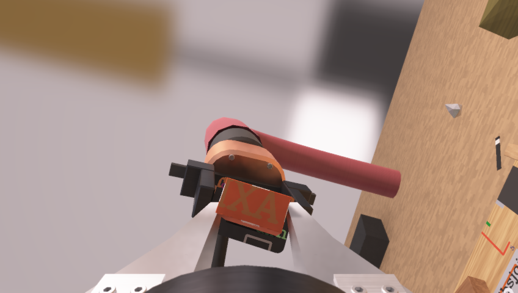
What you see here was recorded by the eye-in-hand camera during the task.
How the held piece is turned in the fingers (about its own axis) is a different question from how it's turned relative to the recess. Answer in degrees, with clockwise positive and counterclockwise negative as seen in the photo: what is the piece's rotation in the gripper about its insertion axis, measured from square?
+17°
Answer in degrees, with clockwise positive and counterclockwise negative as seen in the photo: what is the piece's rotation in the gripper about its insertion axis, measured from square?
+17°
